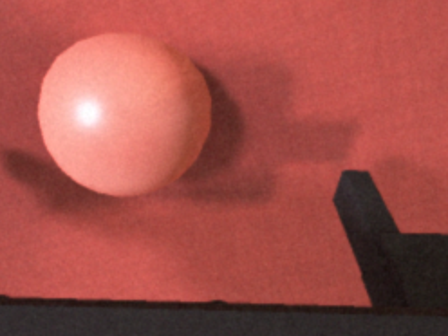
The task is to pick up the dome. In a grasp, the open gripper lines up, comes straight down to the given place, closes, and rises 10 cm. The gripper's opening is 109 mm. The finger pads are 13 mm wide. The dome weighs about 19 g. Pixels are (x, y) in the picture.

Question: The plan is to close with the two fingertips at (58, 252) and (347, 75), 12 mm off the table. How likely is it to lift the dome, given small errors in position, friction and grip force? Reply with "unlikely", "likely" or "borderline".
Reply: unlikely
